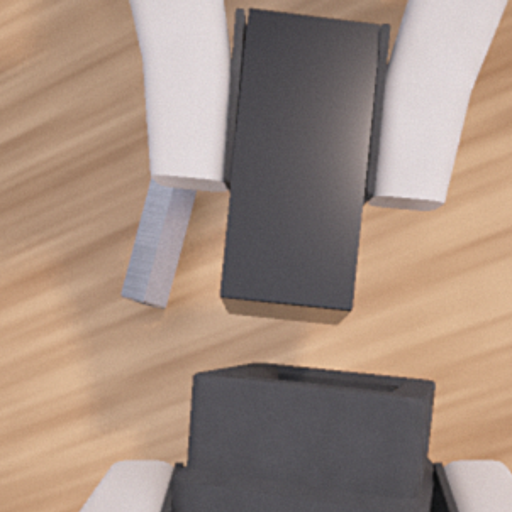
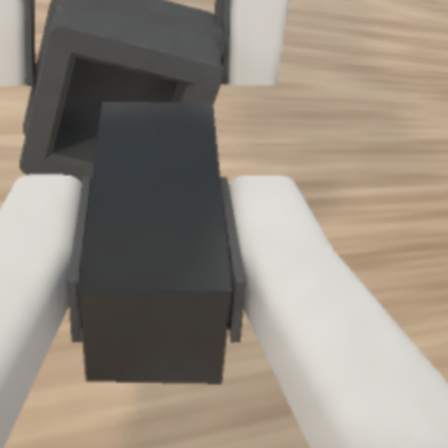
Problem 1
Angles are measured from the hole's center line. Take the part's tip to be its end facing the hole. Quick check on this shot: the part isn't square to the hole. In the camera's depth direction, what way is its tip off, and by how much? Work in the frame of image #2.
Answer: Toward the camera, 7.5°
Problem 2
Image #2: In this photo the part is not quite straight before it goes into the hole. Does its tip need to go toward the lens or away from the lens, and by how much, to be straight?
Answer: Away from the lens, 7.5°
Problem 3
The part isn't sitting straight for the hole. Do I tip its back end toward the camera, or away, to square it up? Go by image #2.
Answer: Toward
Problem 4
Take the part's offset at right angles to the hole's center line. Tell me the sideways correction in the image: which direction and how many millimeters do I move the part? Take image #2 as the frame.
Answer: Left, 6.8 mm
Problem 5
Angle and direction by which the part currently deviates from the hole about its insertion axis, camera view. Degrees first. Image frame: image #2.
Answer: 15.2° counterclockwise
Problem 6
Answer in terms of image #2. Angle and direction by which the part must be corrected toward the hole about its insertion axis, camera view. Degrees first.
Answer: 15.2° clockwise
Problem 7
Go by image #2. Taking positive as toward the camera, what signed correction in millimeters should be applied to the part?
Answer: -0.7 mm
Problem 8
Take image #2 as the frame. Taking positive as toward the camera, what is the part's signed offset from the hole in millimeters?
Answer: +0.7 mm
